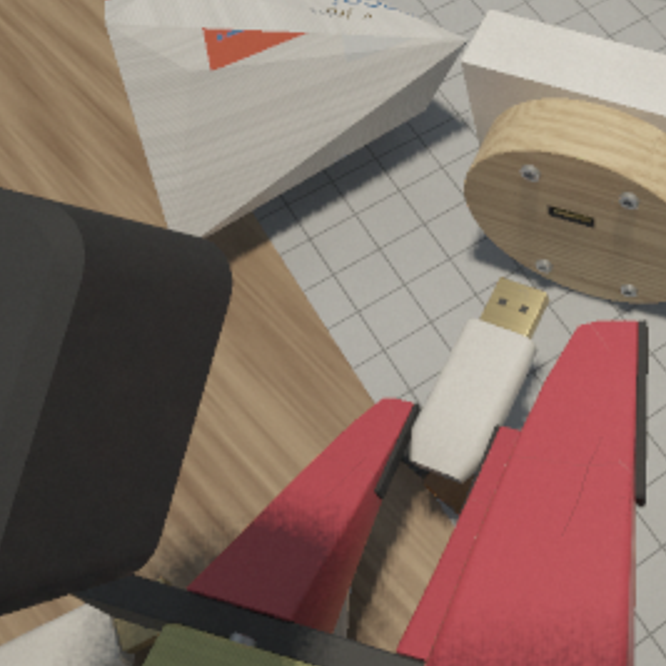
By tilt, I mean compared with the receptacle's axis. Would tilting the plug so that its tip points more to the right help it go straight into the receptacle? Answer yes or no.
no
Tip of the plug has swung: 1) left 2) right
2
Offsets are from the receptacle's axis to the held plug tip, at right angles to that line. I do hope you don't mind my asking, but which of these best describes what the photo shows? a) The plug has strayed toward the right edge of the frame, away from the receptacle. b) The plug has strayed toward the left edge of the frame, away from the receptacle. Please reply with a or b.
b
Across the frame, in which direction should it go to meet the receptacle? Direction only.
right
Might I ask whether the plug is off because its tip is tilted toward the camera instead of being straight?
Yes
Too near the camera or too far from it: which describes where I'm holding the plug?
Too near the camera.
